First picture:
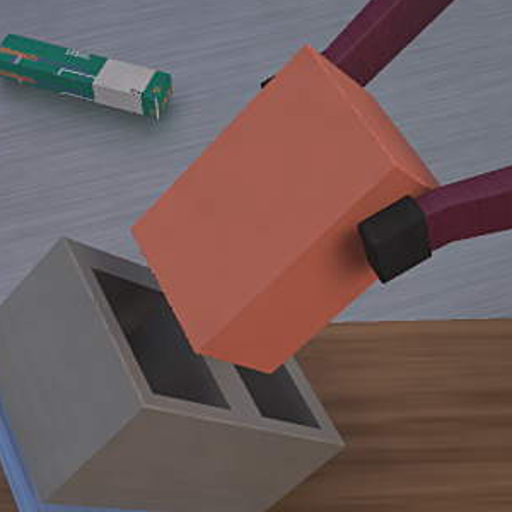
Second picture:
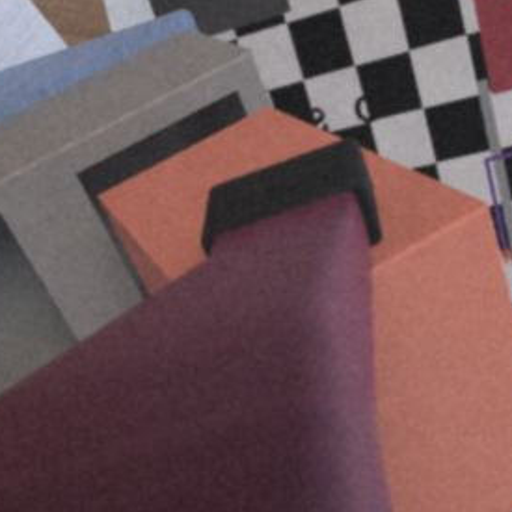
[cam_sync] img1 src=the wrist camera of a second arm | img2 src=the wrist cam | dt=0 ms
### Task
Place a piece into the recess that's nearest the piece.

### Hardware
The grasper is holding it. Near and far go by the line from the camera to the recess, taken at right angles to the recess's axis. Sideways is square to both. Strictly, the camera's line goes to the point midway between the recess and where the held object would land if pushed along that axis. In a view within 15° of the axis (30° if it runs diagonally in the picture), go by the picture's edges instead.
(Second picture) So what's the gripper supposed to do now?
It's lined up and straight, so slide it straight in.
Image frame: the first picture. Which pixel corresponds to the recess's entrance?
(161, 339)
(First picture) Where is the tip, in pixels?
(200, 303)
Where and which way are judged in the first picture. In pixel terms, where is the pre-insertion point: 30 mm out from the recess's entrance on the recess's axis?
(232, 271)
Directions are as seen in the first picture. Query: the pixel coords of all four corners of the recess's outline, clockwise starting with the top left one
(90, 267), (169, 294), (231, 410), (152, 393)
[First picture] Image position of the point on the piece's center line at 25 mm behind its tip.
(261, 244)
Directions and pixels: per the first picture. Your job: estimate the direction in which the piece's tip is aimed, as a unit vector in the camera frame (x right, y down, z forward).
[-0.69, 0.61, 0.39]
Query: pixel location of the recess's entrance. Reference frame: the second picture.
(207, 237)
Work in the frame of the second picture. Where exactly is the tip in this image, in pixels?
(234, 261)
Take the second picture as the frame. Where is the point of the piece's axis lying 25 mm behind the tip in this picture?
(284, 306)
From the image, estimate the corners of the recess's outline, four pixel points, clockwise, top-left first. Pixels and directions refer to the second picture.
(75, 173), (237, 89), (317, 290), (180, 368)
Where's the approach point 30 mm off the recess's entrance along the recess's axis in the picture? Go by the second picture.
(259, 285)
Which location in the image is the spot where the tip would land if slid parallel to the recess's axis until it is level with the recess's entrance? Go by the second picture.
(206, 236)
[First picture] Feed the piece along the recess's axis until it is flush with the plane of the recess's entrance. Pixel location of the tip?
(162, 340)
